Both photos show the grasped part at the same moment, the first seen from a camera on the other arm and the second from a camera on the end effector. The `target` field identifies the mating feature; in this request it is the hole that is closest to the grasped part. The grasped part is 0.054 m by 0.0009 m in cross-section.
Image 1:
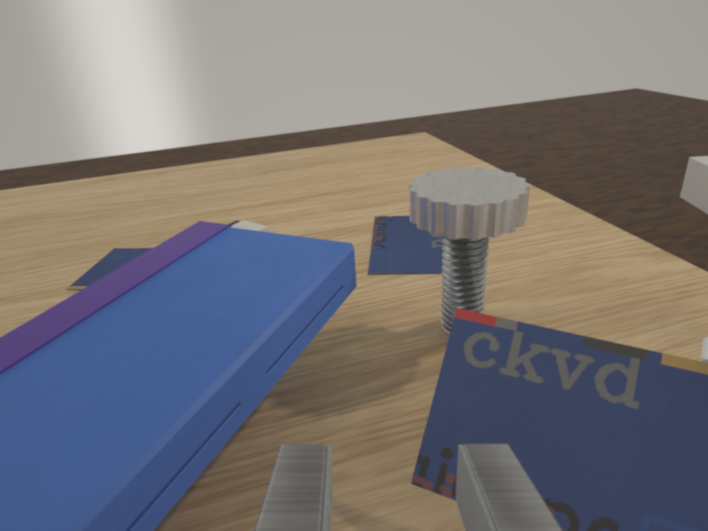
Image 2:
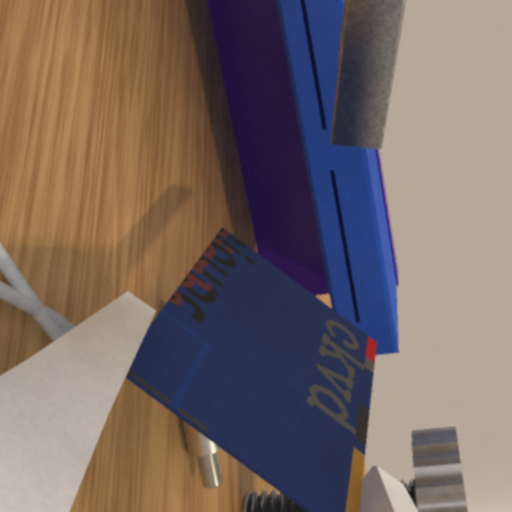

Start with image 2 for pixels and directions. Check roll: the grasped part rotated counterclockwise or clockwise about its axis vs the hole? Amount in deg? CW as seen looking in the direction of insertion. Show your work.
Across its leading end, its midline runs from (225, 230) to (371, 340)
Matched to the hole, that would run from (283, 198) to (314, 369)
So it's rolled about 44° counterclockwise
=> counterclockwise, 44°

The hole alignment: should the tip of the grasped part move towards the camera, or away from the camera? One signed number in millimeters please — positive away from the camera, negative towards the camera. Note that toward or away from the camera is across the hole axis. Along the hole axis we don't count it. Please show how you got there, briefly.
Image 2: leading end at (298, 285), hole at (345, 248)
Image 1: leading end at (434, 392), hole at (309, 324)
Let g be the gap along the axis, d the offset away from image 2's camera, and s the offset to the right in image 2
s ≈ -11.8 mm
In image 2 it looks 12.0 mm out along the axis: 0.36 g + 0.93 d + 0.05 s = 12.0
In image 1 it looks 41.2 mm out along the axis: 0.9 g + 0.42 d - 0.14 s = 41.2
Solving: g = 45.9 mm, d = -4.2 mm
=> 4.2

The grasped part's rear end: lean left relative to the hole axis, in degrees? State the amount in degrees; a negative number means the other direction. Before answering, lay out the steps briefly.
Leading end at (298, 285)
50 mm back along its center line: (269, 367)
If it were straight, that would be at (277, 375)
The difference has a component of 9.6 px left
At about 4.48 px/mm, that's 9.6 / 4.48 = 2.1 mm
Its rear end leans asin(2.1 / 50) = 2° that way, so its leading end points right
=> 2

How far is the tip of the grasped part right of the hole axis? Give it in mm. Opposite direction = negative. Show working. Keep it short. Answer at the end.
Leading end at (298, 285), hole at (345, 248)
Gap along the axis ≈ 46.1 mm
Pushed straight in, it lands at (312, 229)
Its miss has a component of 35.6 px left
Scale that way ≈ 3.02 px/mm
Offset = 35.6 / 3.02 = 11.8 mm
=> -11.8

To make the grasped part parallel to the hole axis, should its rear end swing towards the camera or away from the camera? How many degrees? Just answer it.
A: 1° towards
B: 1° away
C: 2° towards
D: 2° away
D

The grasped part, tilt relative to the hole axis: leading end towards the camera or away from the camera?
away
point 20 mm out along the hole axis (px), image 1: (363, 335)
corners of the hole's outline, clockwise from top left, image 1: (341, 286), (342, 289), (269, 372), (268, 369)
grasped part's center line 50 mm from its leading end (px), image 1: (616, 445)
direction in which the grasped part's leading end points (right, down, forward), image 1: [-0.90, -0.18, 0.40]
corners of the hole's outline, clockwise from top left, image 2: (330, 173), (334, 173), (359, 319), (355, 320)
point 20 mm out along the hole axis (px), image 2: (342, 271)
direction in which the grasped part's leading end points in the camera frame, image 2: [0.15, -0.24, 0.96]
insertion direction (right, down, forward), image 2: [0.11, -0.27, 0.95]
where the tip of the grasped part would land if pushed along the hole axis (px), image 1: (301, 361)

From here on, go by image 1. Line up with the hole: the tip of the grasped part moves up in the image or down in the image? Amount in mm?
up, 12.6 mm

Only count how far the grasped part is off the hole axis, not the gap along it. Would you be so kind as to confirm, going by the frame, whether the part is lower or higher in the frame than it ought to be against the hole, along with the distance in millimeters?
Lower, 12.6 mm

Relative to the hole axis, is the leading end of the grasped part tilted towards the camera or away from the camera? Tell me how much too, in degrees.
away, 1°

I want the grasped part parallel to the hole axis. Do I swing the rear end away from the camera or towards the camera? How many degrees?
away, 1°
